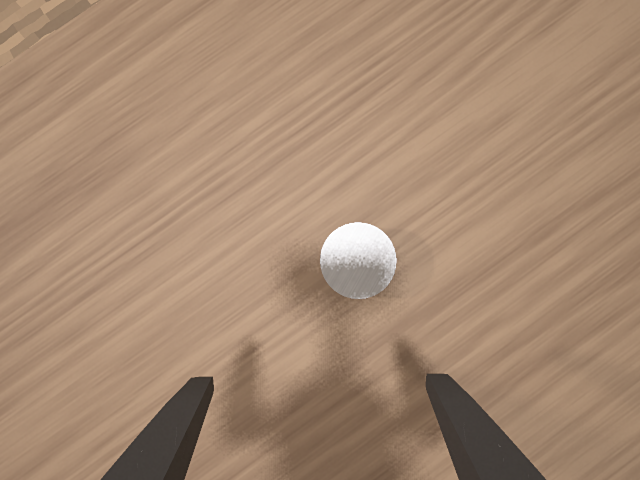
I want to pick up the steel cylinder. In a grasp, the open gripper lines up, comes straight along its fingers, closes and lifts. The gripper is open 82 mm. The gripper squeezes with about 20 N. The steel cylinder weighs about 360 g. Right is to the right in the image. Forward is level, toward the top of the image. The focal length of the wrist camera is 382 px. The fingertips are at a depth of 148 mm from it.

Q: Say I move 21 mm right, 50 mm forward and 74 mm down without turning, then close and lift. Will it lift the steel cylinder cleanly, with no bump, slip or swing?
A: Yes

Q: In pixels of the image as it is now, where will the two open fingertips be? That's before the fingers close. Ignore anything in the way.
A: (285, 254) and (425, 252)

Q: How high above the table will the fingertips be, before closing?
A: 25 mm
